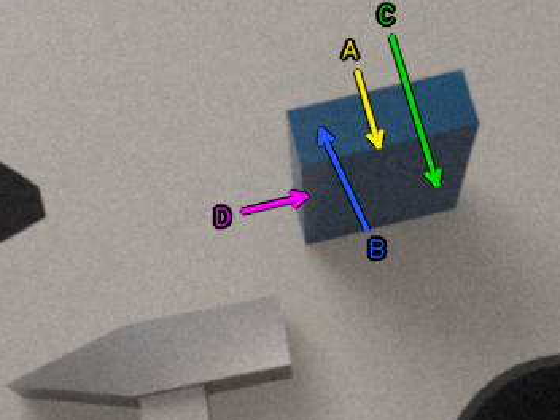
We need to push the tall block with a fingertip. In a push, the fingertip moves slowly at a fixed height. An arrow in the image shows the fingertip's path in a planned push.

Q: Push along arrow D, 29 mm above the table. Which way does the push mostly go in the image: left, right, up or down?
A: right

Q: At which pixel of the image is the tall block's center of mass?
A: (378, 163)

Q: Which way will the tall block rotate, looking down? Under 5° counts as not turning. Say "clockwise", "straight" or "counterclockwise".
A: straight
